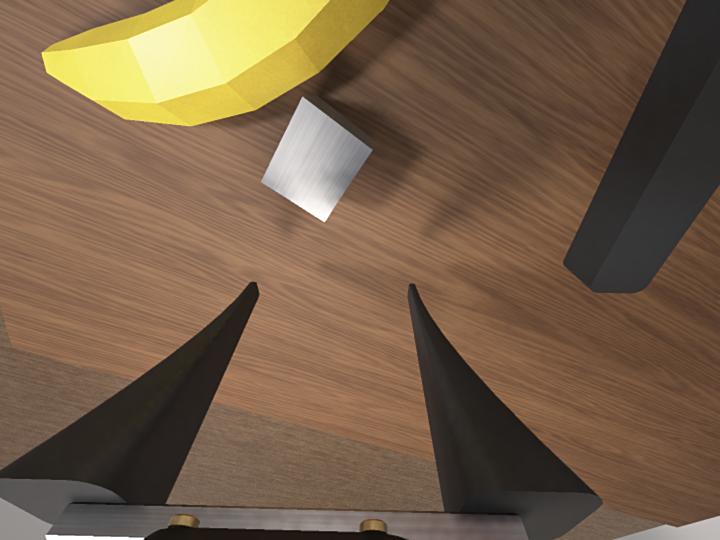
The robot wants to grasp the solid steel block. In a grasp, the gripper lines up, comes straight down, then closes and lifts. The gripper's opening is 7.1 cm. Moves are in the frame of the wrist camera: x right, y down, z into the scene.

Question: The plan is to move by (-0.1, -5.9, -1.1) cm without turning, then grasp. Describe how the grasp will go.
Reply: It's held firmly, and lifts cleanly.

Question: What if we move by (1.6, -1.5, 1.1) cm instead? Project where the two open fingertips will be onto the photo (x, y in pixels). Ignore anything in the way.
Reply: (296, 257) and (434, 258)

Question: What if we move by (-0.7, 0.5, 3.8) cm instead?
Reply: (268, 292) and (385, 294)

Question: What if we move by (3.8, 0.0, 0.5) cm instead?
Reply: (338, 287) and (483, 289)

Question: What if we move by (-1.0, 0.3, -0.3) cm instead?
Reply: (234, 295) and (388, 297)

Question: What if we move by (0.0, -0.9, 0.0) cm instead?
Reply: (258, 270) and (408, 272)

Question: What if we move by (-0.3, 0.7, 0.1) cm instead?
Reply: (252, 301) and (400, 304)
